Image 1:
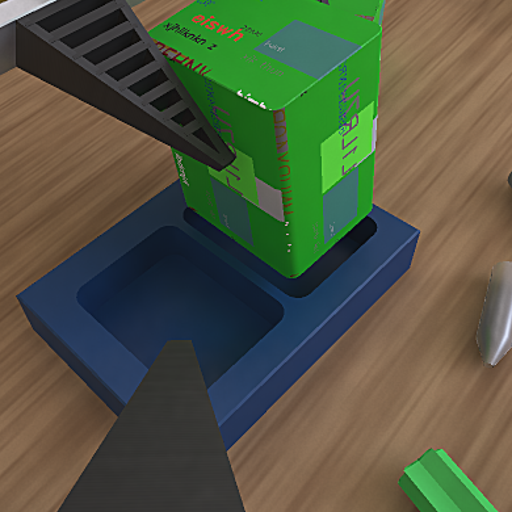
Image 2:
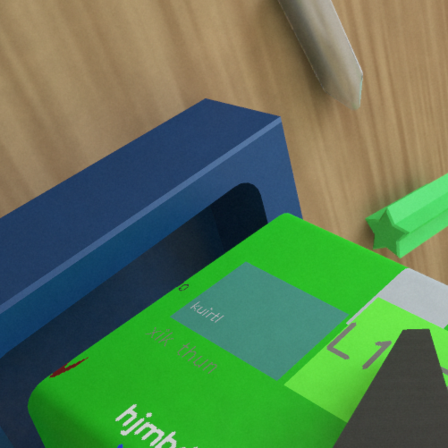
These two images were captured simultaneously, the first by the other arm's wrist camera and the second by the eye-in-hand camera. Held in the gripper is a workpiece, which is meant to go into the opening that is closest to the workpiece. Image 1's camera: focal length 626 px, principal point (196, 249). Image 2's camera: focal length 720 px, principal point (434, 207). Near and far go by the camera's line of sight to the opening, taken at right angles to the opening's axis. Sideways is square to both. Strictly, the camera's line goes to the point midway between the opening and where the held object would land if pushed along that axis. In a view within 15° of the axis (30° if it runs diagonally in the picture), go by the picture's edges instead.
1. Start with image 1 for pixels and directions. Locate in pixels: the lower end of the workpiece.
(275, 204)

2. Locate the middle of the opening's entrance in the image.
(277, 220)

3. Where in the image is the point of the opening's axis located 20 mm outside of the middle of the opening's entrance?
(278, 182)

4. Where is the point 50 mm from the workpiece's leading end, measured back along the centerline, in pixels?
(262, 96)

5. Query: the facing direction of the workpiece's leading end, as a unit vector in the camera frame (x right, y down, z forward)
[0.18, 0.62, 0.77]

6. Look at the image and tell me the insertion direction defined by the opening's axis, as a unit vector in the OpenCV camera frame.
[0.08, 0.64, 0.76]

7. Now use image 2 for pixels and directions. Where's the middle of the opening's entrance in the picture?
(174, 354)

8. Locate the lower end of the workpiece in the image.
(198, 371)

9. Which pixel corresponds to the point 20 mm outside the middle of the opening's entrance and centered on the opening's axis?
(251, 390)

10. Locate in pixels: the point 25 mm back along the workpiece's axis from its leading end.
(298, 434)

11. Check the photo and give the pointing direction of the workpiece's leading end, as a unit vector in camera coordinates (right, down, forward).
[-0.83, -0.34, 0.44]

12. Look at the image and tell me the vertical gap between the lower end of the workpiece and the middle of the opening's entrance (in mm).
7.7 mm

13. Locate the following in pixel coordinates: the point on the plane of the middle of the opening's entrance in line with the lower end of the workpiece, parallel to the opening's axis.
(170, 357)

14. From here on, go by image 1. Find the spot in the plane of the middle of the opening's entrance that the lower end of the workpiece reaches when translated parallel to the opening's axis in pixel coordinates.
(275, 218)

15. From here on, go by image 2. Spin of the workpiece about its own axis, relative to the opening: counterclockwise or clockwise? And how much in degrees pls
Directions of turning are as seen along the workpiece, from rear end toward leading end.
Clockwise, 2 degrees

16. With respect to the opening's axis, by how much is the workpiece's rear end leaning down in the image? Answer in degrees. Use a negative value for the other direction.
+5

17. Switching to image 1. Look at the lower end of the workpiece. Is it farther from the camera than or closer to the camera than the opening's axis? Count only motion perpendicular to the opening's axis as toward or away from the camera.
Farther

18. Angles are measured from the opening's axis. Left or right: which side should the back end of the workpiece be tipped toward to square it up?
Right

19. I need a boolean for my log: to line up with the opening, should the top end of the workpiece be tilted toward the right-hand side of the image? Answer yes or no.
yes
